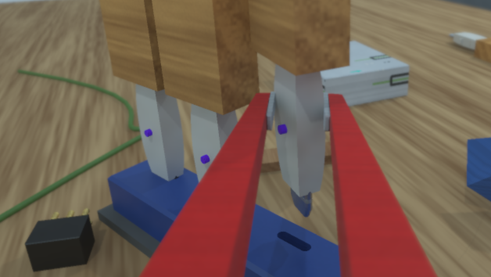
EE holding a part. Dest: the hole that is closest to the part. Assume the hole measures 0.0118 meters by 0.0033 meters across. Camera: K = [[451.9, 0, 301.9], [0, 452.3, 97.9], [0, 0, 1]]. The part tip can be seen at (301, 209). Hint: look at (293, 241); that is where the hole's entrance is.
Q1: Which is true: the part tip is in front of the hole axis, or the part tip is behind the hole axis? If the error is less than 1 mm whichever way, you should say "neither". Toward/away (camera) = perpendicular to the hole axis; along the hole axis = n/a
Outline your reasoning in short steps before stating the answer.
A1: Lower end at (301, 209), hole at (293, 241)
Gap along the axis ≈ 8.0 mm
Pushed straight in, it lands at (302, 233)
Its miss has a component of 7.4 px away from the viewer
Scale that way ≈ 2.26 px/mm
Offset = 7.4 / 2.26 = 3.3 mm
Answer: behind

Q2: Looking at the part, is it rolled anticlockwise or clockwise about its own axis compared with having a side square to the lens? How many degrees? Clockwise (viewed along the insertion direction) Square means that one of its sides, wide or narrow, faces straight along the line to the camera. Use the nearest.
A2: 26° anticlockwise

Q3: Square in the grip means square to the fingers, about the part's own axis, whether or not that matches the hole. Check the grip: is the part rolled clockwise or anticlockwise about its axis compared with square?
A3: anticlockwise

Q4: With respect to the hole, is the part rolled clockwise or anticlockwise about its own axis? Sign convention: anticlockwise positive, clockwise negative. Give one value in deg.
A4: -23

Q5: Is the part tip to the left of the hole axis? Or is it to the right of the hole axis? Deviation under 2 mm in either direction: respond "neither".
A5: right

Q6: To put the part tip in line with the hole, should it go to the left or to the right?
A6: left
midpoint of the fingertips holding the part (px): (299, 98)
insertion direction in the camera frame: [0.02, 0.93, 0.36]
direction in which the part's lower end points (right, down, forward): [0.02, 0.93, 0.36]
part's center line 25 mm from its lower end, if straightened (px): (299, 130)
